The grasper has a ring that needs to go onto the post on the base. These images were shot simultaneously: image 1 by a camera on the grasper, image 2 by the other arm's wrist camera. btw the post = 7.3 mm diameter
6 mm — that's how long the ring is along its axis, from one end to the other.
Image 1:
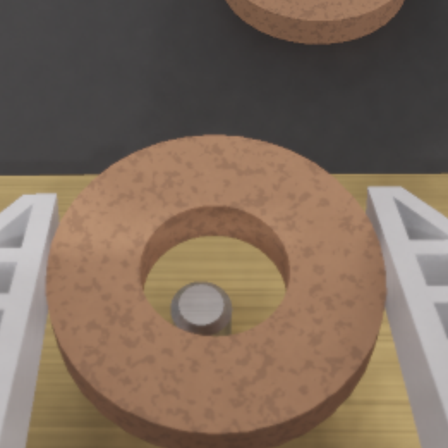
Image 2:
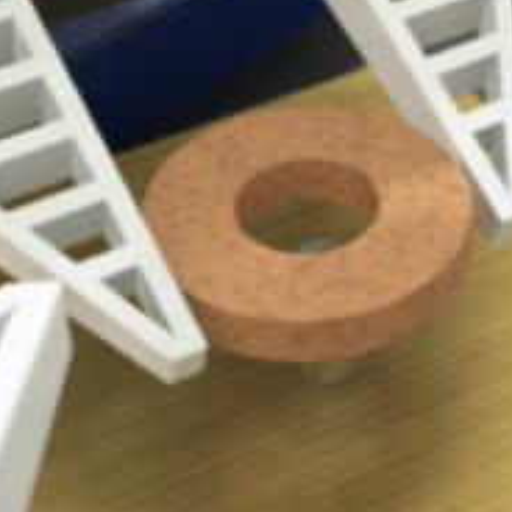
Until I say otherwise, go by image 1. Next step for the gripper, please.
It's lined up and straight, so push it straight on.
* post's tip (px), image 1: (201, 304)
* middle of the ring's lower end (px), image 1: (214, 296)
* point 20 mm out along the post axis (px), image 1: (199, 207)
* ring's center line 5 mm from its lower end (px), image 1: (214, 274)
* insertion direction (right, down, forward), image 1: [0.04, 0.63, 0.78]
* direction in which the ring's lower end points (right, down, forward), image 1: [0.04, 0.63, 0.78]
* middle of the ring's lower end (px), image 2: (309, 246)
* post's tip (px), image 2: (322, 254)
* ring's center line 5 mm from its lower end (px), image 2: (307, 214)
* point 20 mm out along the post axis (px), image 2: (313, 118)
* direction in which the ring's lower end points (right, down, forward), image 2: [0.02, 0.77, 0.63]
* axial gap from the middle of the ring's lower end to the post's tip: 1.9 mm
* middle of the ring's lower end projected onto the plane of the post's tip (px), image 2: (310, 258)
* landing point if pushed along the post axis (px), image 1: (214, 304)
